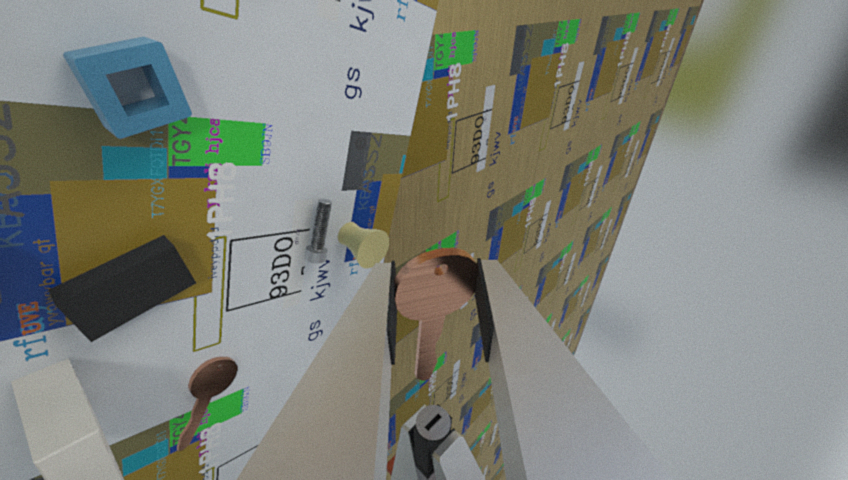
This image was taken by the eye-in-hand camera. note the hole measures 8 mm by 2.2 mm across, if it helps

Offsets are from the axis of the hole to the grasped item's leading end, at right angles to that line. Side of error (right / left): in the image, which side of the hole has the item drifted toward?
Left
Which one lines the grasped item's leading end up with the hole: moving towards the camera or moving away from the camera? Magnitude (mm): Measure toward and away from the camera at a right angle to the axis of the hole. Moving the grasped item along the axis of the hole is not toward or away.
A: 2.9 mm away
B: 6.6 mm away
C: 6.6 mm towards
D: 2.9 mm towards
D
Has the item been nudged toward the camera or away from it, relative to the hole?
Away from it
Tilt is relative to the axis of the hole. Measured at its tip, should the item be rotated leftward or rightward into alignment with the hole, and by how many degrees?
Rightward, 4°
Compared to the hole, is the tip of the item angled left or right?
Left.
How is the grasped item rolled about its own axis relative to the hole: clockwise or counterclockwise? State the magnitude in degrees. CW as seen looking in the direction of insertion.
26° clockwise
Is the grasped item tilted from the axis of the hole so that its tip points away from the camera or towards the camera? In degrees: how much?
3° towards
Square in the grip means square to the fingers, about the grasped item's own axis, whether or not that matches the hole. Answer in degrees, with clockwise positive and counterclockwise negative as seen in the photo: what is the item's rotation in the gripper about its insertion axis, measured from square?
-18°
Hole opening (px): (433, 422)
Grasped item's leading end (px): (425, 377)
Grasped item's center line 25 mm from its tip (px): (430, 333)
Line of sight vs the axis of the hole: 24°
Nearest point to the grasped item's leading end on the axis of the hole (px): (434, 385)
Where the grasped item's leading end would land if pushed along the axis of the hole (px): (425, 414)
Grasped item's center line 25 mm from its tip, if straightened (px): (425, 336)
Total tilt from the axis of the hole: 5°
